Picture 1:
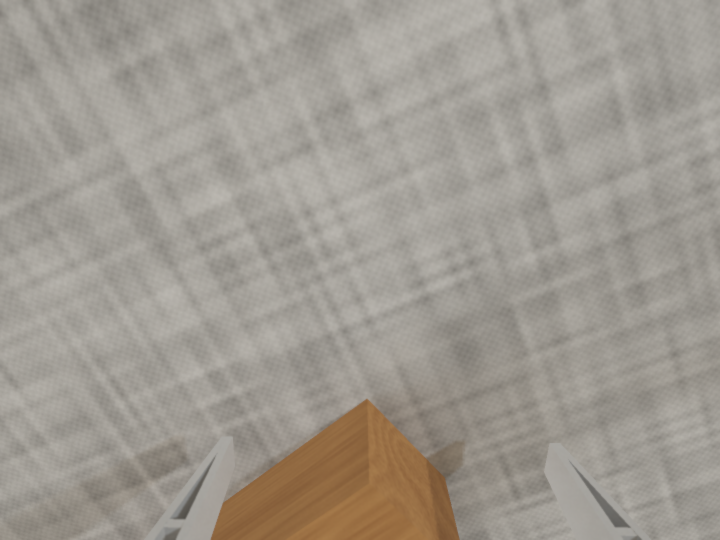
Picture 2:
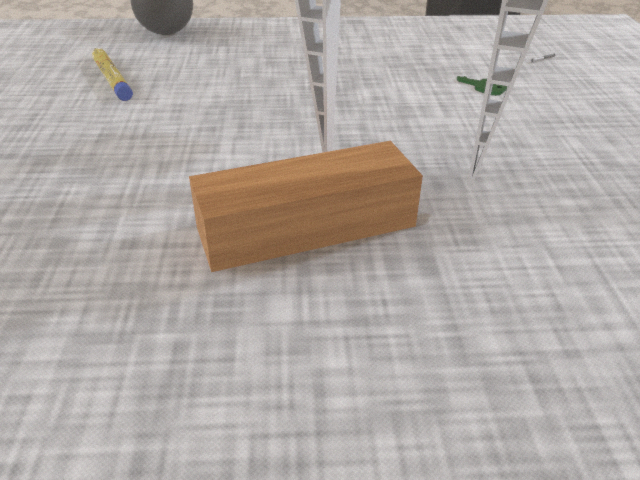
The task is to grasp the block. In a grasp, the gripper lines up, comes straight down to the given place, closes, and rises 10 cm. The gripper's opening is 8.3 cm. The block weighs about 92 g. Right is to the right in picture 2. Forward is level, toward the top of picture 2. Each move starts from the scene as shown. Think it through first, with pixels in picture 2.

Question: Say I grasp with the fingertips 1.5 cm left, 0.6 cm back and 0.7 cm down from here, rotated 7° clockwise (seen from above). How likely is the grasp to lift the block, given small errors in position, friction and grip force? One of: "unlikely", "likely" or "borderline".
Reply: Open fingertips: (308, 163) and (438, 202)
Their height above the table: 1.3 cm
Way in: clear.
The fingers overlap it by 2.1 cm from their tips.
They meet a corner or a slope.
That's too steep for friction to hold.
Answer: unlikely

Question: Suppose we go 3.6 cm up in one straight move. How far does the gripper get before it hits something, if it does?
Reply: Path of the gripper's tip: (396, 166) to (402, 109)
Height above the table: 2.0 cm to 5.6 cm
Nothing is in the way.
Answer: All the way
